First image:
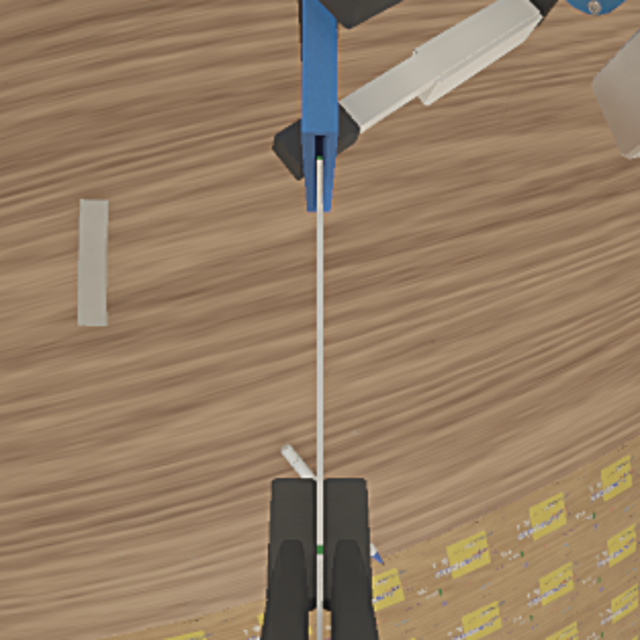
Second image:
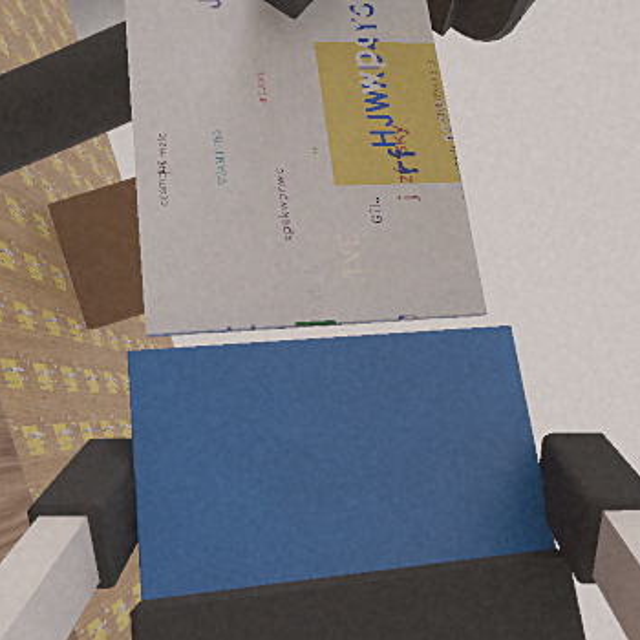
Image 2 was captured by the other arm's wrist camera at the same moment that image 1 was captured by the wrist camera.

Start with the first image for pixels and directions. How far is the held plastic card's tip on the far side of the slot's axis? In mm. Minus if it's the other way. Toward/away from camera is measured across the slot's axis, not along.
0.0

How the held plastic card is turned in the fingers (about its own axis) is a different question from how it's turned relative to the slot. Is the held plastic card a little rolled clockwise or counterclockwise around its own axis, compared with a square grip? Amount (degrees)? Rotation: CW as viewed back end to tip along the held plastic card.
0.0°

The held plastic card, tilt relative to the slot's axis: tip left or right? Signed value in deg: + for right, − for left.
0.0
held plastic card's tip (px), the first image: (319, 196)
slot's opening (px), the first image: (319, 180)
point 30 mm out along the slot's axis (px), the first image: (319, 324)
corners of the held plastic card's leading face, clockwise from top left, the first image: (317, 158), (322, 158), (320, 221), (316, 221)
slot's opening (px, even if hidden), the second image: (326, 345)
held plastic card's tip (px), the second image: (323, 325)
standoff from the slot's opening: 3.3 mm
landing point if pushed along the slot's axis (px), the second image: (326, 345)
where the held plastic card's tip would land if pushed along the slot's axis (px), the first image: (319, 180)

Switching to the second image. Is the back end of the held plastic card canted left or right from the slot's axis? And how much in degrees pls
0.0°
